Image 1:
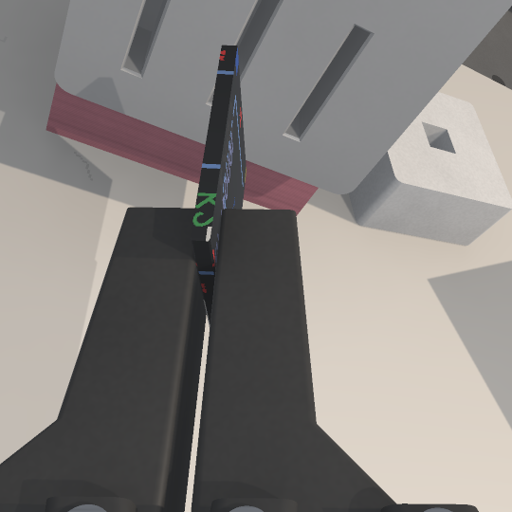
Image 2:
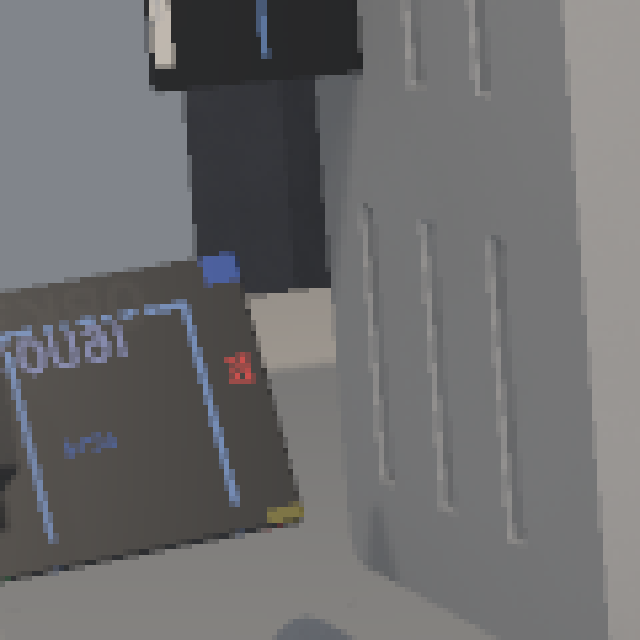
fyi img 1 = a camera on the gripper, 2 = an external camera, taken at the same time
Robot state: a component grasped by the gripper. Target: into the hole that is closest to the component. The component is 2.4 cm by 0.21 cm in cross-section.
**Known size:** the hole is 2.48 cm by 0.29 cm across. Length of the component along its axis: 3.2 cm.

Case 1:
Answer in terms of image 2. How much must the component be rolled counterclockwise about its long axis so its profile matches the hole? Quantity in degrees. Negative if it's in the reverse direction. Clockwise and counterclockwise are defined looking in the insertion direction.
-26
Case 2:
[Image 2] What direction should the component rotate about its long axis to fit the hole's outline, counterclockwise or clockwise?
clockwise
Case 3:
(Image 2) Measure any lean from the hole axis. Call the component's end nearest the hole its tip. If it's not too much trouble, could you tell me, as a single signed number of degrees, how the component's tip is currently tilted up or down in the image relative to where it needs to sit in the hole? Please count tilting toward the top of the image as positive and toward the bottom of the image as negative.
+3°
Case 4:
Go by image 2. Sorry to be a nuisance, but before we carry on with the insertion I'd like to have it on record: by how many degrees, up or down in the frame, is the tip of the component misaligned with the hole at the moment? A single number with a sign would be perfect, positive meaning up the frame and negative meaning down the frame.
+3°
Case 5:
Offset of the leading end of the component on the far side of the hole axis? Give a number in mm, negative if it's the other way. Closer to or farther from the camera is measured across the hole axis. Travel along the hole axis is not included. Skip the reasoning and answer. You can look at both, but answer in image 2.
+0.2
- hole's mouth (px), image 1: (243, 52)
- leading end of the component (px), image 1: (235, 113)
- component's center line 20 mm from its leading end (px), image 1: (221, 219)
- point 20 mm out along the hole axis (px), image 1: (234, 135)
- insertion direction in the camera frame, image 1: [0.02, -0.82, 0.57]
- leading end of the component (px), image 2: (266, 386)
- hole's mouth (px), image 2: (437, 366)
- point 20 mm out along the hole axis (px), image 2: (219, 395)
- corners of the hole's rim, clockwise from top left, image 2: (420, 223), (433, 226), (454, 510), (442, 505)
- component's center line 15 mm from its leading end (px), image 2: (99, 417)
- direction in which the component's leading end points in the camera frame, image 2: [0.94, -0.14, 0.30]
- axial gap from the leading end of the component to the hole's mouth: 15.6 mm
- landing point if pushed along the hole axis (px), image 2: (436, 363)
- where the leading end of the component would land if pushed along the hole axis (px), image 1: (242, 50)
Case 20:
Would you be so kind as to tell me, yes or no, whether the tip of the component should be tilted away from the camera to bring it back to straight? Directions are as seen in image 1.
Yes
